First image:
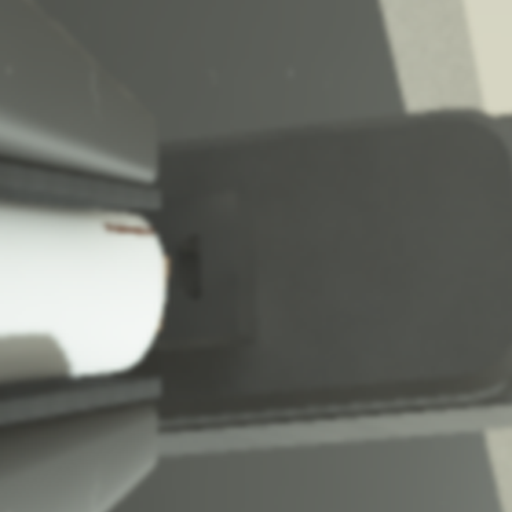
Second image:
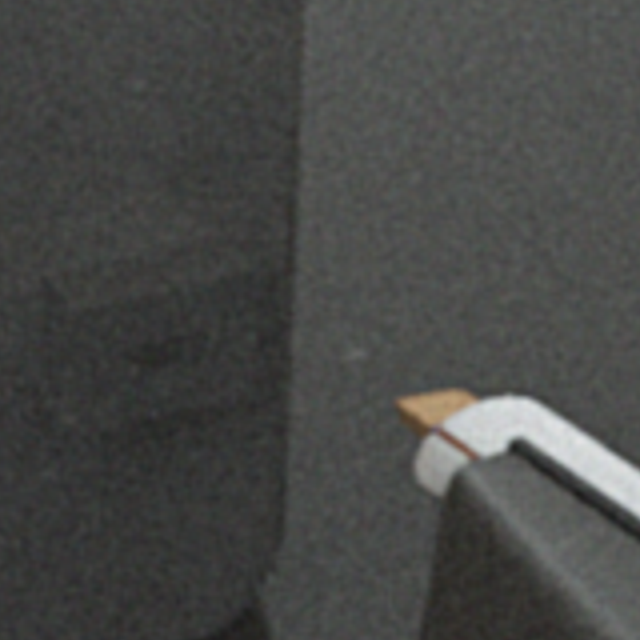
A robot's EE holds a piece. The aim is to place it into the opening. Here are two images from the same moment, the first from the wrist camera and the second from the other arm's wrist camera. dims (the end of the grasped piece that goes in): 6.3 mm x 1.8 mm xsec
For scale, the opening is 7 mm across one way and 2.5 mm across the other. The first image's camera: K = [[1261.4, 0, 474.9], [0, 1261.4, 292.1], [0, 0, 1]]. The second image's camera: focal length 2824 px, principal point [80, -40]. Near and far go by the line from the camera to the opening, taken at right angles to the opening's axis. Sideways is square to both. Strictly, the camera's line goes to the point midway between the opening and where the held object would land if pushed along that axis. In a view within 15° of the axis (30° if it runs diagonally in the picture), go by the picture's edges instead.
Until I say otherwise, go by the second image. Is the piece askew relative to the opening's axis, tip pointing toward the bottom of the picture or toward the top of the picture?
Down
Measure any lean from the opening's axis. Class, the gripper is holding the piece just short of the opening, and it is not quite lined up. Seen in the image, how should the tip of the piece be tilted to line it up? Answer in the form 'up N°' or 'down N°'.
up 6.7°
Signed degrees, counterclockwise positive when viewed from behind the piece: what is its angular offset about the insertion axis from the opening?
-13.8
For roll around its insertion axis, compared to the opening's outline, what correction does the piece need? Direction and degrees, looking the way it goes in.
Counterclockwise 13.8°
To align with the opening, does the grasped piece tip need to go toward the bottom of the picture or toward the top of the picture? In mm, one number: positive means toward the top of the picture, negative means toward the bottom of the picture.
-10
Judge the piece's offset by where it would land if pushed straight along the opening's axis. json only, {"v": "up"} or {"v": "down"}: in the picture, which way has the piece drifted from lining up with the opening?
{"v": "up"}
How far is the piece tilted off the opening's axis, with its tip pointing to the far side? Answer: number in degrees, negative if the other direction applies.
-8.8
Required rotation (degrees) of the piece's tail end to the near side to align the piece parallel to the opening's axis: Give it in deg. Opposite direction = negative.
+8.8
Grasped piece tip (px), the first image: [153, 292]
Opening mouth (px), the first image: [188, 266]
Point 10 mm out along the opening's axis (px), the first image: [146, 244]
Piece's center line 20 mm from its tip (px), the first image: [21, 292]
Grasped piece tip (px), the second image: [425, 407]
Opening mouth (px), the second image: [168, 353]
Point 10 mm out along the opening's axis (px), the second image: [232, 420]
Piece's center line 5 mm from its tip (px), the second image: [477, 443]
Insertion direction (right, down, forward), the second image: [-0.43, -0.36, 0.83]
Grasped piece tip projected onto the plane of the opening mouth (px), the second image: [263, 256]
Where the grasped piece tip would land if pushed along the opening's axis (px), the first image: [248, 334]
